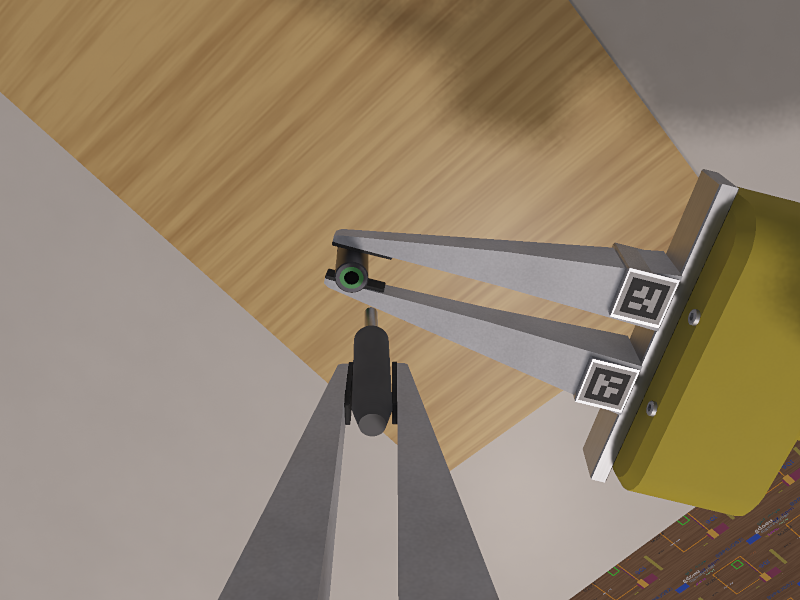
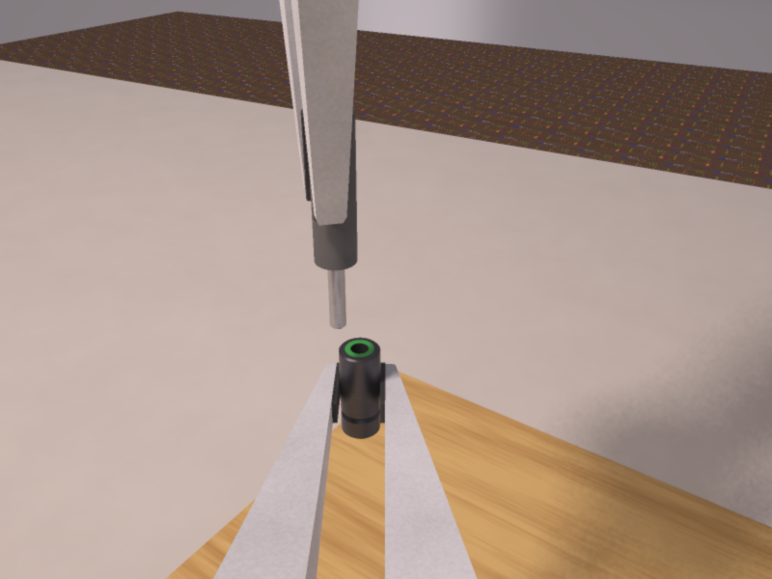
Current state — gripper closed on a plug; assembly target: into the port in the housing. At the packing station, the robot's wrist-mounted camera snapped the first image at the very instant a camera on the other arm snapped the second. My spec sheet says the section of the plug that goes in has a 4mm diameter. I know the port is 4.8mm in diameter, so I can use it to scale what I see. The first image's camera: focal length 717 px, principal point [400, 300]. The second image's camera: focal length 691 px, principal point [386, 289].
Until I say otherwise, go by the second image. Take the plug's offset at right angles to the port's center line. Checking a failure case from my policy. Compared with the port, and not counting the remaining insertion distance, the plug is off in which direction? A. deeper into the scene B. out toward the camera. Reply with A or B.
B
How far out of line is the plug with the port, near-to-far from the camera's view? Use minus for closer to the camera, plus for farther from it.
-6.9 mm
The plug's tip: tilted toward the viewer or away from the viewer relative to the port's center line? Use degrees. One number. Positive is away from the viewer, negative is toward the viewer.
0
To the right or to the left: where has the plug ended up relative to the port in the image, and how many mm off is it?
To the left, 5.1 mm
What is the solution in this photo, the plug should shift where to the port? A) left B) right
B
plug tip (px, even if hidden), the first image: [370, 312]
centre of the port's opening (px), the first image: [351, 277]
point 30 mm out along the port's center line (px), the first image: [349, 322]
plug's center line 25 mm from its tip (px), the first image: [371, 353]
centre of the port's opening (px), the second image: [359, 348]
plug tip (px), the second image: [338, 325]
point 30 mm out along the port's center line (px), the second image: [357, 244]
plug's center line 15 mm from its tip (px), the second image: [336, 271]
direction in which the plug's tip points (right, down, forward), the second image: [-0.01, 0.86, 0.52]
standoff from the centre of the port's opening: 11.9 mm
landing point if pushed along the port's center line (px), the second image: [339, 365]
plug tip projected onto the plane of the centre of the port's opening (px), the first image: [370, 295]
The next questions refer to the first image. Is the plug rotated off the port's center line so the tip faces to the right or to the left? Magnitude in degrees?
0 degrees
